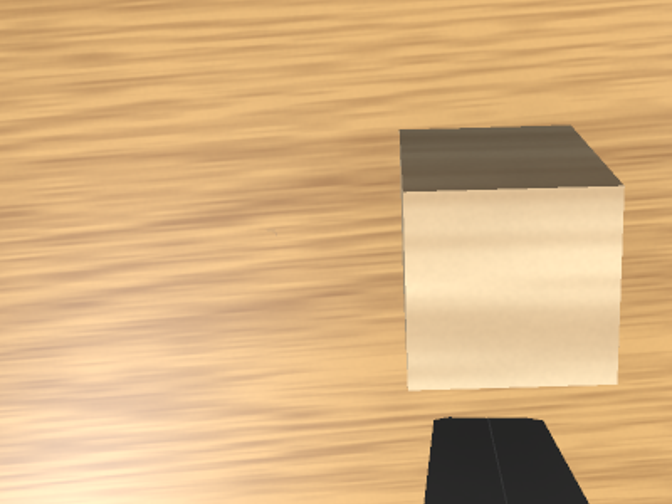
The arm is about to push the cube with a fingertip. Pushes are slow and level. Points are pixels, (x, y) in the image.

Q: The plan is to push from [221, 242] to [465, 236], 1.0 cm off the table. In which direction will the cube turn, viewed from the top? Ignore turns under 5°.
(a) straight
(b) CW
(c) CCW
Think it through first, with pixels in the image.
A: In the image, it goes mostly right.
The center of mass is at [497, 244]. Projected to the push's height, it's at [494, 235].
The push's line passes through the center of mass.
Pushing right, through the center of mass, slides it with almost no turn.
Answer: a
